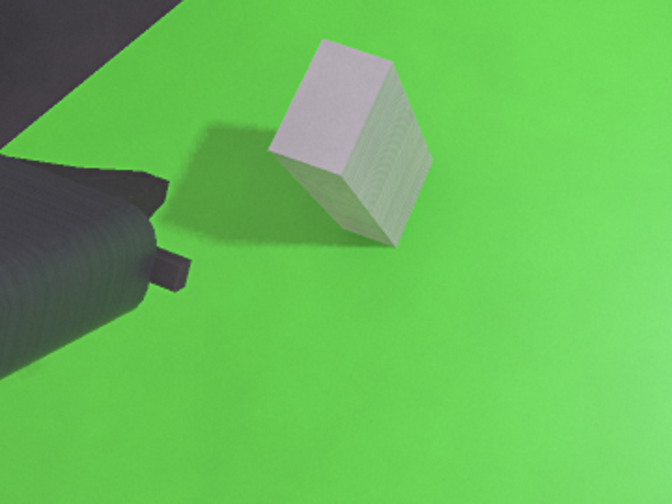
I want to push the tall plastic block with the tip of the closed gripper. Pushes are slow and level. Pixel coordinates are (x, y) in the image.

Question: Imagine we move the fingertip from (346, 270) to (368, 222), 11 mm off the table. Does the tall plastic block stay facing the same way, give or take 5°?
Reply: Yes.

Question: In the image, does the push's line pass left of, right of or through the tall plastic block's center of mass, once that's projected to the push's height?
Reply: Through it

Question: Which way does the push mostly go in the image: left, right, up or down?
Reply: up
